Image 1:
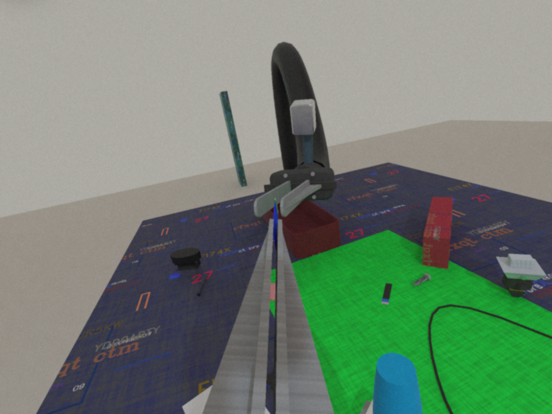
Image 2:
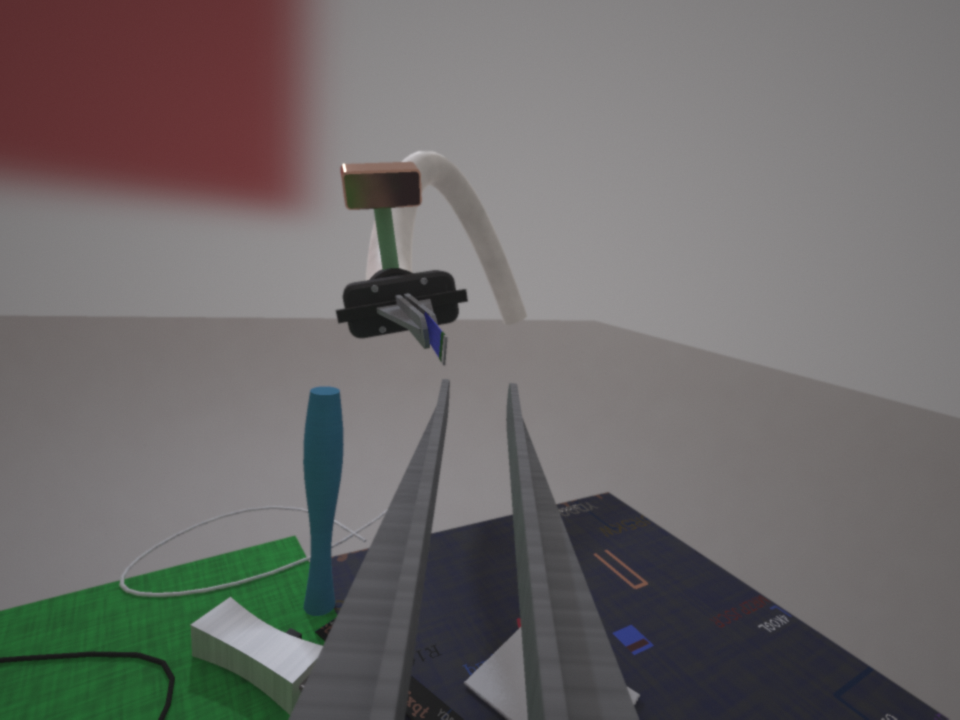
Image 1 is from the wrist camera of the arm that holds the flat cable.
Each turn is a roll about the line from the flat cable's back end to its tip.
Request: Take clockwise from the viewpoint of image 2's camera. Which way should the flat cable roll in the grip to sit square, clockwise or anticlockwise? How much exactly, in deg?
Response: Anticlockwise, 13 degrees

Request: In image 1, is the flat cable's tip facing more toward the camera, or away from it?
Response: Away
